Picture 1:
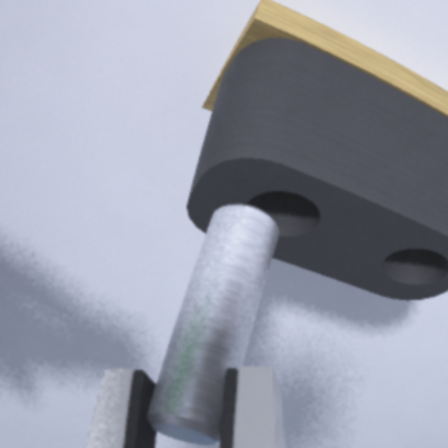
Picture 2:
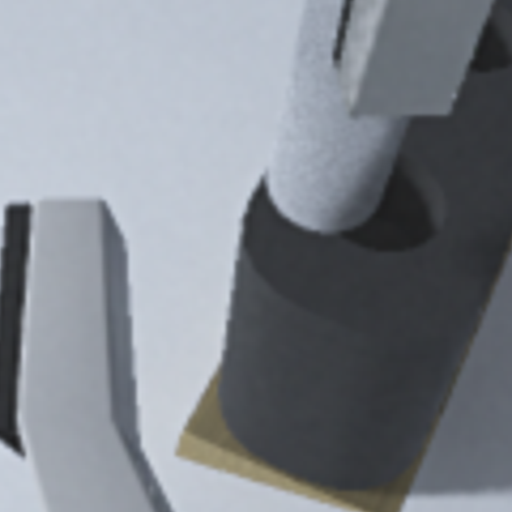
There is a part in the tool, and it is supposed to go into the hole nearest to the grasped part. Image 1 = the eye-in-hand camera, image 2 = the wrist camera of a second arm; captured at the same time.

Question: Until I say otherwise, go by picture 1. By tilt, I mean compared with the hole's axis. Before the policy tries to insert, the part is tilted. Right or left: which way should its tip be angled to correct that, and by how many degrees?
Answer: Left, 7 degrees
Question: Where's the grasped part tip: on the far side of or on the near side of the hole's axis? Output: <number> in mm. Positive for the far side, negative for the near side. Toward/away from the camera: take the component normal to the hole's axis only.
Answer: -8
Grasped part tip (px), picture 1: (247, 221)
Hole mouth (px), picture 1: (282, 214)
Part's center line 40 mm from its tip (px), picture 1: (188, 414)
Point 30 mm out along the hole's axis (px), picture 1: (266, 339)
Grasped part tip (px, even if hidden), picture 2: (323, 187)
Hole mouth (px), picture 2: (382, 199)
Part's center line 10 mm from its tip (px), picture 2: (337, 139)
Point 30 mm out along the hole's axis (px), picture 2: (430, 29)
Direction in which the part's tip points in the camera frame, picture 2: [-0.18, 0.45, 0.88]
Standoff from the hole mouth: 9 mm
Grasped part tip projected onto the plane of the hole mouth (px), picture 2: (312, 234)
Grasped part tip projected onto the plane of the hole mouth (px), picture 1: (253, 186)
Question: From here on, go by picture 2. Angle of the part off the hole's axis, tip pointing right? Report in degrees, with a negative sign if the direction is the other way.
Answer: -2
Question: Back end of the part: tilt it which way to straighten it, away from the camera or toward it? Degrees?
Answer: Away from the camera, 7°
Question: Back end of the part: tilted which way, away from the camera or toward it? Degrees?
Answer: Toward the camera, 7°
